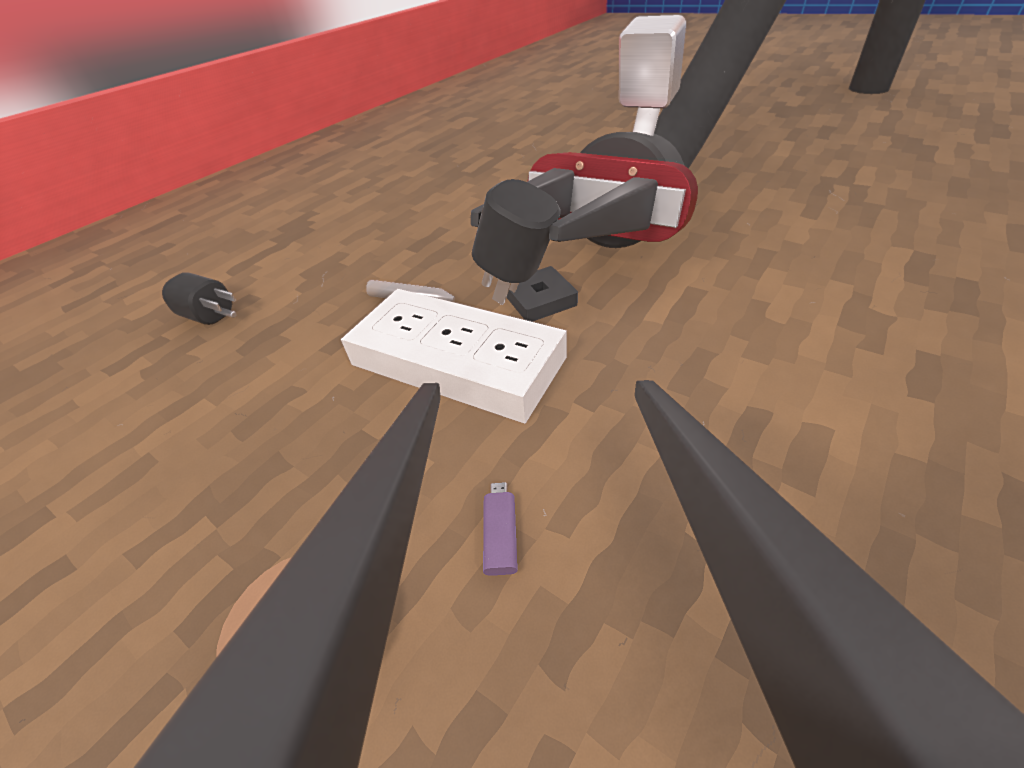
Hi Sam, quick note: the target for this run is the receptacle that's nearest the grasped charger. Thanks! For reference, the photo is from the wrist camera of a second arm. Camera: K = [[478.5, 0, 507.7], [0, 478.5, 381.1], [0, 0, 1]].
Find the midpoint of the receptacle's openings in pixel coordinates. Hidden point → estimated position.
(508, 349)
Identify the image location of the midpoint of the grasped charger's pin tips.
(495, 290)
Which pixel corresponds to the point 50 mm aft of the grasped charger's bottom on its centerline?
(523, 204)
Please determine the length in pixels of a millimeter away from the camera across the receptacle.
1.1
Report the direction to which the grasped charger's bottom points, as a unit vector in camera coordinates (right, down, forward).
[-0.26, 0.59, 0.77]
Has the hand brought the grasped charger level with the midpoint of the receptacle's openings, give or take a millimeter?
no
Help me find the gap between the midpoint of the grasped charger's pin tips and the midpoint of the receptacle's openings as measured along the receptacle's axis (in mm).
43 mm
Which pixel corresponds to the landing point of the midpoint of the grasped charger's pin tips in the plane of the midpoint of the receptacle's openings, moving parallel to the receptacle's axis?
(503, 354)
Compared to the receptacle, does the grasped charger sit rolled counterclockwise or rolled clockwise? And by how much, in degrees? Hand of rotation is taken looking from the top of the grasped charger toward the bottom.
clockwise, 1°
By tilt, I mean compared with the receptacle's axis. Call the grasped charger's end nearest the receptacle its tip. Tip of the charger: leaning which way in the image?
Left
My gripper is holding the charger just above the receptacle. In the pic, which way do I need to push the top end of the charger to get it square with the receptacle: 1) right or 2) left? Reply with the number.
2
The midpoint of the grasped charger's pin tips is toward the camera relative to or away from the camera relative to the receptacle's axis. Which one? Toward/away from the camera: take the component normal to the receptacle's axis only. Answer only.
toward
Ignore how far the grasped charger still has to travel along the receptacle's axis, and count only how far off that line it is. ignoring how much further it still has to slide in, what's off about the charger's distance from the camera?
it's too close
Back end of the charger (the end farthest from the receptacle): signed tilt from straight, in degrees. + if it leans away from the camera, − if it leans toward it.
-10°
